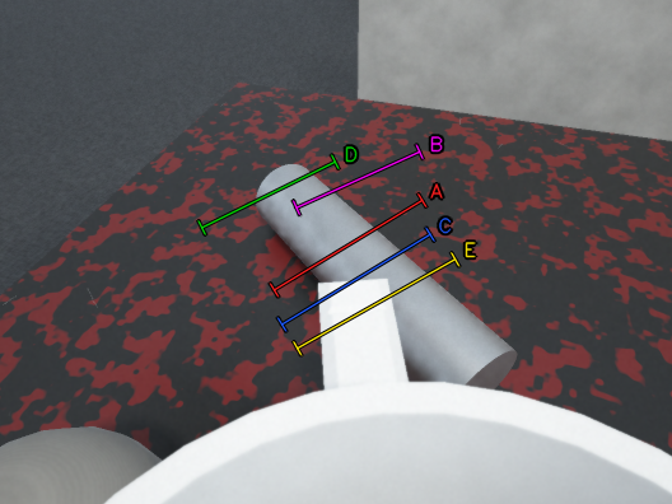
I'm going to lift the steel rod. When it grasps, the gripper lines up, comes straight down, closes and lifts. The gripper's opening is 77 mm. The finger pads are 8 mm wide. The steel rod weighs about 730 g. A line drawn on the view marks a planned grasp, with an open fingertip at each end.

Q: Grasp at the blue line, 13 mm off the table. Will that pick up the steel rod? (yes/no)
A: yes
